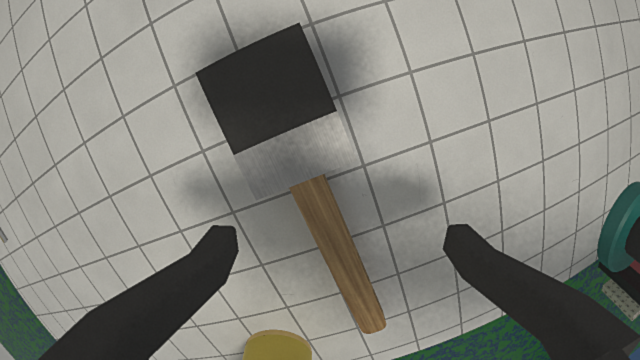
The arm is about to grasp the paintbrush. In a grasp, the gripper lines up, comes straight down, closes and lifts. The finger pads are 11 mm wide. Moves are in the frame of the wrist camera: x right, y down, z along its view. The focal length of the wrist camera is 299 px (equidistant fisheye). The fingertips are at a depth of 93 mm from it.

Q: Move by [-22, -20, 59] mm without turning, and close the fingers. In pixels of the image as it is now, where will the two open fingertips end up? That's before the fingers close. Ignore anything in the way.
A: [226, 178] and [358, 179]

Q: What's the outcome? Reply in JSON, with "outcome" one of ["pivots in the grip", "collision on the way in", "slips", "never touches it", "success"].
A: {"outcome": "success"}
